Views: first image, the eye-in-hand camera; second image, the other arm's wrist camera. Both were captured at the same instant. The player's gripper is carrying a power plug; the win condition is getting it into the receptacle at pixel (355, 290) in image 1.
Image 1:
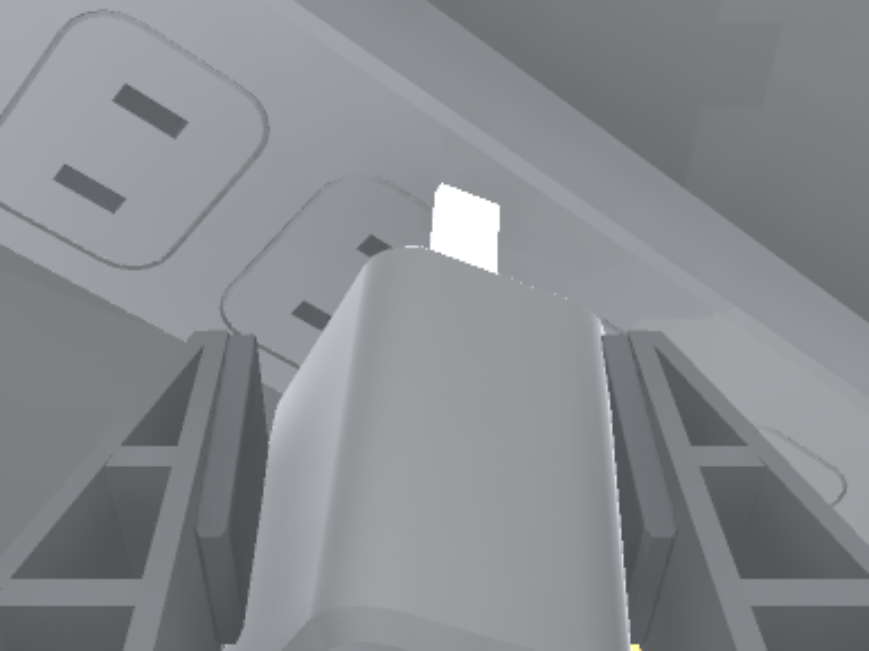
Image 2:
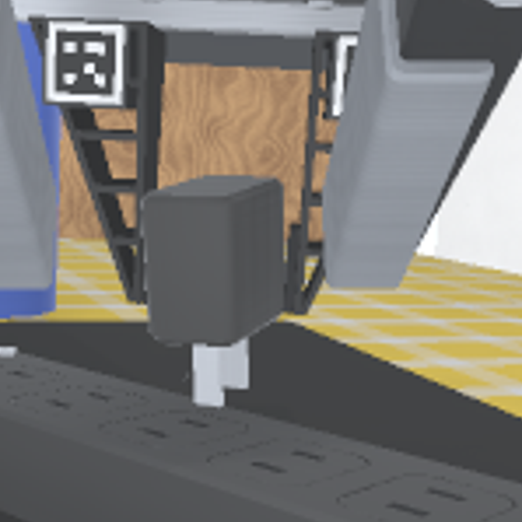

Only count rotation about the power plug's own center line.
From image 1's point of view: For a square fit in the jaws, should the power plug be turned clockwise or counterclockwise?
counterclockwise
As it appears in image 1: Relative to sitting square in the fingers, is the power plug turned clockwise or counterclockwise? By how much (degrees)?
23° clockwise
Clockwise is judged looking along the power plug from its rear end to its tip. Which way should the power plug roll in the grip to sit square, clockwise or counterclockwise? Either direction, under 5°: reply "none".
counterclockwise
